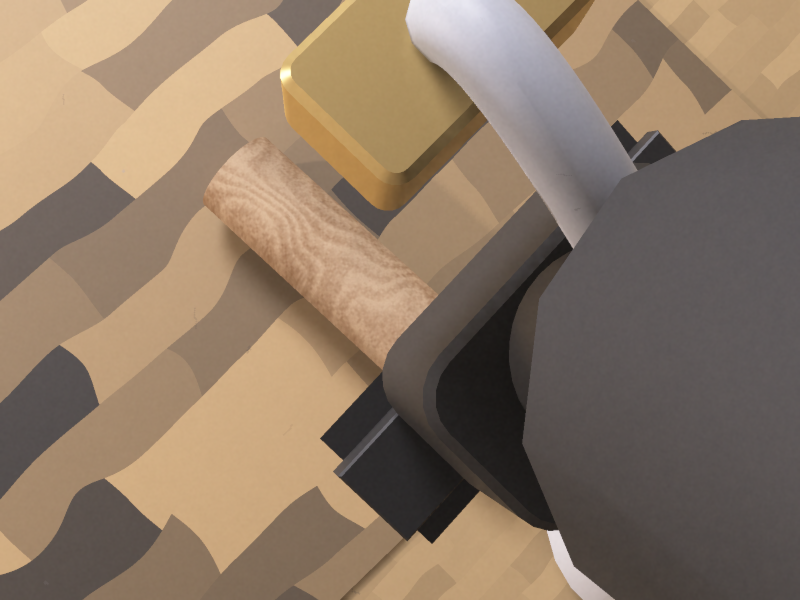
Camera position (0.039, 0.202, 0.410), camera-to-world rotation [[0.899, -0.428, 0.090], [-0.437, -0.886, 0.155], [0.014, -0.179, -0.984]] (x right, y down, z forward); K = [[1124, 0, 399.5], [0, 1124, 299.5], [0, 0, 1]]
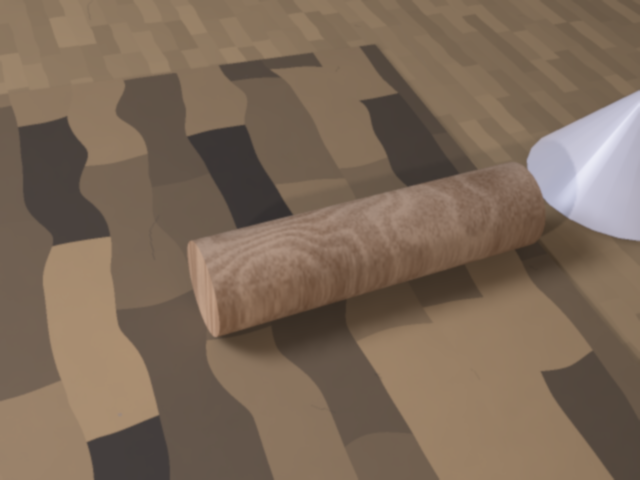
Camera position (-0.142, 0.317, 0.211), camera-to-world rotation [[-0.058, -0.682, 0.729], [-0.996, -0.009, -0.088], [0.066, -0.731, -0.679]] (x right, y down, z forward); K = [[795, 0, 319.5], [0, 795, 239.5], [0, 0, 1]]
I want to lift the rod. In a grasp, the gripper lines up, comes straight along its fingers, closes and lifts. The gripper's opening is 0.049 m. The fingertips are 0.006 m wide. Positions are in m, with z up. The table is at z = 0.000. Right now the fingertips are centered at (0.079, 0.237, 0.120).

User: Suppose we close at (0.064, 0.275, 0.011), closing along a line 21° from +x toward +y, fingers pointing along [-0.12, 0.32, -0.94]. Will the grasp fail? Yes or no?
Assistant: No
